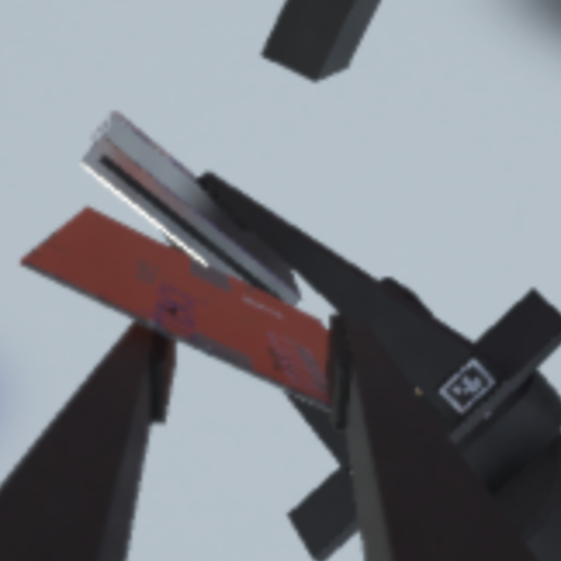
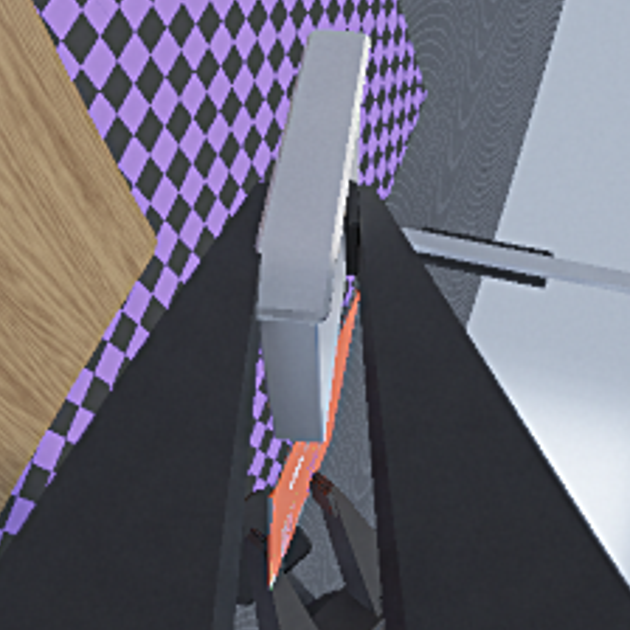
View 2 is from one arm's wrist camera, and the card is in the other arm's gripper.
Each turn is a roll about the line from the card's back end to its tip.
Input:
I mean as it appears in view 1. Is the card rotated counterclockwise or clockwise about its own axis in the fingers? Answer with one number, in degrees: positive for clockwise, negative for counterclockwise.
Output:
24

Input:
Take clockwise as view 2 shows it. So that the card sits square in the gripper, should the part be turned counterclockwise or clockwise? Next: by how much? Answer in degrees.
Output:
24 deg clockwise

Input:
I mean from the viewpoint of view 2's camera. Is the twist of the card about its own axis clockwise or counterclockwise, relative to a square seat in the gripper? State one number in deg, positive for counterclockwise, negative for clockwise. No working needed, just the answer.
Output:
24

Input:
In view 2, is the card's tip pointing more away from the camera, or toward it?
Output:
toward
